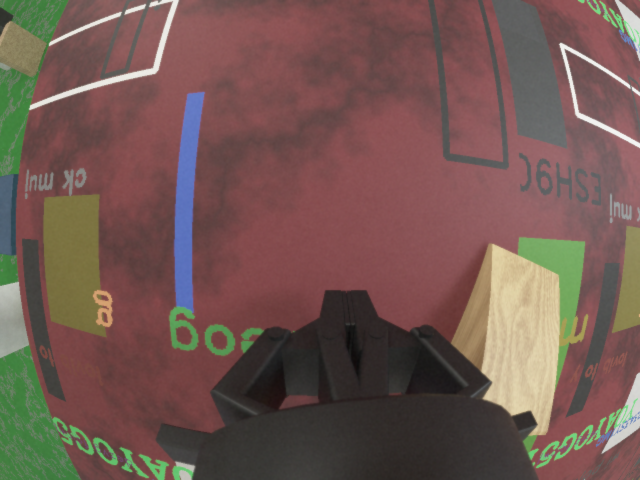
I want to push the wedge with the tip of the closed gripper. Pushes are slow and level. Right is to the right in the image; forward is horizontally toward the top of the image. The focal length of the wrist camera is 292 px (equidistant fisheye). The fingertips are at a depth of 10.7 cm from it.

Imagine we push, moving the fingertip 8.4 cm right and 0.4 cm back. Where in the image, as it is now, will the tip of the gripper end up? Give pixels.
[525, 309]

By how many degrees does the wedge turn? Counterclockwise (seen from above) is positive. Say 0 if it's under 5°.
-28

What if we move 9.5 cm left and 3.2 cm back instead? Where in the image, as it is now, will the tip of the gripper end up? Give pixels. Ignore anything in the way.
[136, 368]
